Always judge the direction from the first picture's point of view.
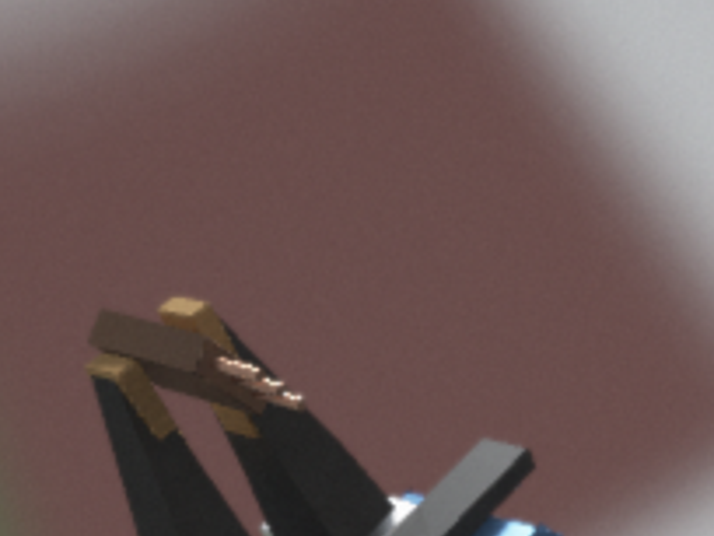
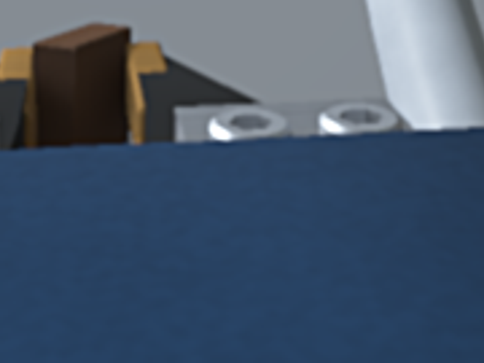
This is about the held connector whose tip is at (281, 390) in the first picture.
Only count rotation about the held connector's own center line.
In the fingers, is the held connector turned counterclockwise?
Yes
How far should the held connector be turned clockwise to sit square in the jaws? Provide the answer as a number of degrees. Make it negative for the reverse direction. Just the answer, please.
29
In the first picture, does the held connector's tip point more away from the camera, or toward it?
Toward
